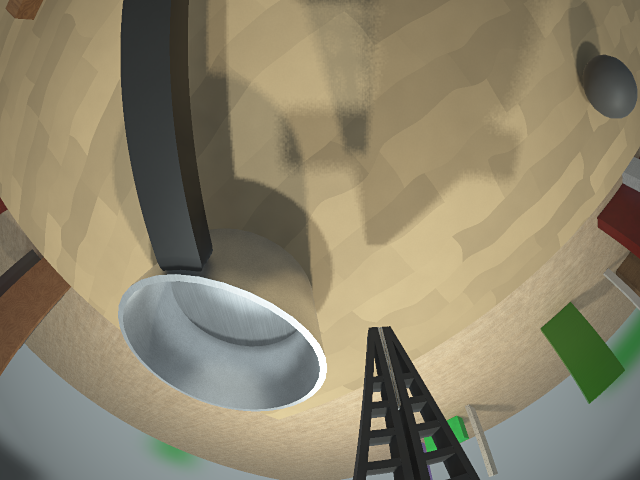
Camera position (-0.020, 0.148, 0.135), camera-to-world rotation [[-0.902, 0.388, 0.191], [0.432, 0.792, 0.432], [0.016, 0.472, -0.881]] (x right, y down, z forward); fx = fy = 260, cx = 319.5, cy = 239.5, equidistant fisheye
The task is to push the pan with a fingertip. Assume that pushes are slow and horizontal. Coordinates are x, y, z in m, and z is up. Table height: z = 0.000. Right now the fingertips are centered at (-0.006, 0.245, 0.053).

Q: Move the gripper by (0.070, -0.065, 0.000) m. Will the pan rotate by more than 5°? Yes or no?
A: Yes

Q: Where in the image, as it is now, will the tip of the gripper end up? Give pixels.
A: (176, 282)

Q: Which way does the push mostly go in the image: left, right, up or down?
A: left

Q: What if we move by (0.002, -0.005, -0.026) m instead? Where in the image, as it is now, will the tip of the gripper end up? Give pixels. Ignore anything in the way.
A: (362, 291)

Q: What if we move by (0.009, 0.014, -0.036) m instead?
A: (360, 306)

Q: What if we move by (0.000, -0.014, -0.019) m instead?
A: (363, 286)

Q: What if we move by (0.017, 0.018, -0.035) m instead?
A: (351, 315)

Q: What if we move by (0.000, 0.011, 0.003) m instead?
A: (385, 347)

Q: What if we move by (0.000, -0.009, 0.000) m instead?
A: (373, 319)

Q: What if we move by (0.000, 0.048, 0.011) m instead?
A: (404, 389)
